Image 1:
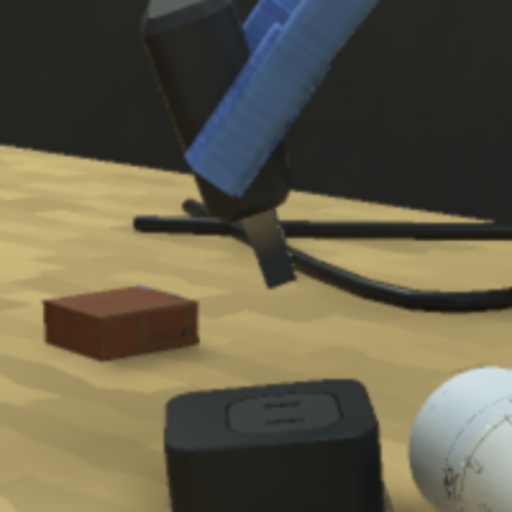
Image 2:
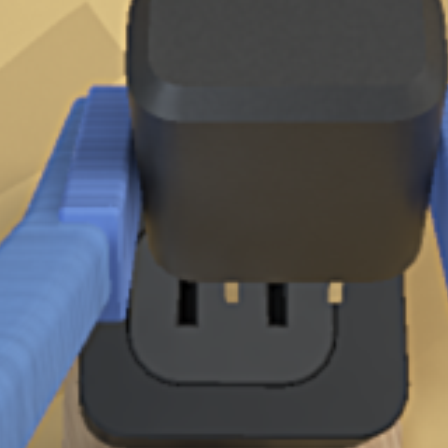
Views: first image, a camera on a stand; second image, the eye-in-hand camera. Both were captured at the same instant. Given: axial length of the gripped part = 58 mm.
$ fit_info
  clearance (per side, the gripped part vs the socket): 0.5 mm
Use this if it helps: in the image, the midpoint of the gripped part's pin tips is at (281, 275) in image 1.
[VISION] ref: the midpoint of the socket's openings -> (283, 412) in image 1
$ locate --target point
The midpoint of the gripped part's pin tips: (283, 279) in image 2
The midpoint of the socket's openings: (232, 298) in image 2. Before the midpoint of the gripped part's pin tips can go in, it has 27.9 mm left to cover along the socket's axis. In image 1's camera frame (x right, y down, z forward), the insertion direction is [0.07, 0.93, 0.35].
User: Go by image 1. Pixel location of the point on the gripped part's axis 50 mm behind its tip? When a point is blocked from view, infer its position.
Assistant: (196, 39)

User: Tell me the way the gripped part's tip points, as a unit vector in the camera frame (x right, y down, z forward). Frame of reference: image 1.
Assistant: [0.31, 0.84, 0.44]

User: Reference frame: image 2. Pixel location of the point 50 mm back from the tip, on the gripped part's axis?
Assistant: (285, 71)

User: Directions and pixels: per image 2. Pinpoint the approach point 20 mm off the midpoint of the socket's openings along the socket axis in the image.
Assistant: (244, 273)

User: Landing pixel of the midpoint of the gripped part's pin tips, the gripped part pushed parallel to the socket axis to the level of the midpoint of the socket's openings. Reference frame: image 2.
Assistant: (261, 314)

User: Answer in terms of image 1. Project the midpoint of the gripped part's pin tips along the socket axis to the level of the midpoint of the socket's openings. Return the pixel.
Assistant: (292, 406)

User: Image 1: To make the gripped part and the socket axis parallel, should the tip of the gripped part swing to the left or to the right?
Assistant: Left

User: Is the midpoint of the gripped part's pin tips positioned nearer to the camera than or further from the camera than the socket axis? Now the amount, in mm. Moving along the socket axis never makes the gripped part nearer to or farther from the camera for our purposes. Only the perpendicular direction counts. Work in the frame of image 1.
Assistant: Further, 4.2 mm

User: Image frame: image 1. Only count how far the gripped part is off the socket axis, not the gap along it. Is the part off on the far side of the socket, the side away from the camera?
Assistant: Yes

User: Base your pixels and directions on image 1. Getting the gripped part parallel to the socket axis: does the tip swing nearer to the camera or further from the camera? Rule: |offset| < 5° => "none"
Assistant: Nearer

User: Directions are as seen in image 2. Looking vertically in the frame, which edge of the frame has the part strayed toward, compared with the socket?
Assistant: The bottom edge
